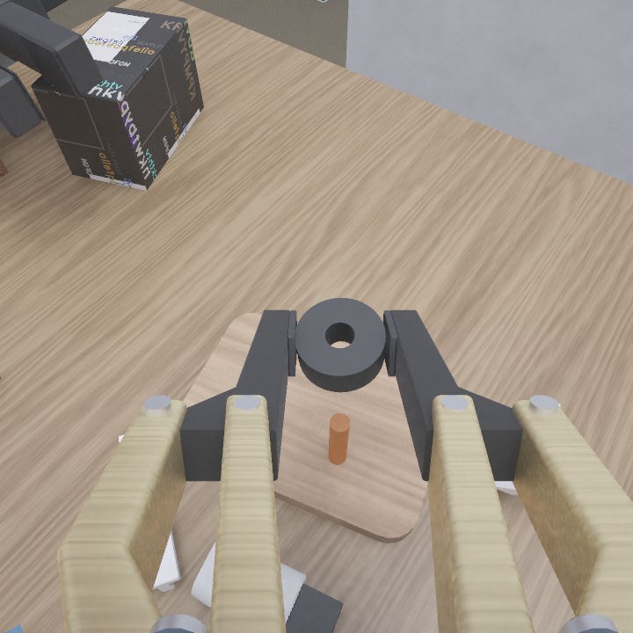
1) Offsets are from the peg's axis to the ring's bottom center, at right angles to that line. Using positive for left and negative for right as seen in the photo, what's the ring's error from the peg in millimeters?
+1 mm
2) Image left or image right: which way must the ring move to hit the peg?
Image right
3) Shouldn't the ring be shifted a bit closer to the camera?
No
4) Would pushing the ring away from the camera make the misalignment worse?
No
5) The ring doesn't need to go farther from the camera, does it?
Yes, it does.
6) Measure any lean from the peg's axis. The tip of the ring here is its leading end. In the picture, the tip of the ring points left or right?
right
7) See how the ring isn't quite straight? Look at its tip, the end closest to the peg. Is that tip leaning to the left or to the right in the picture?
Right
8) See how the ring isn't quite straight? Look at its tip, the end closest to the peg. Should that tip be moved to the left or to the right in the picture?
Left
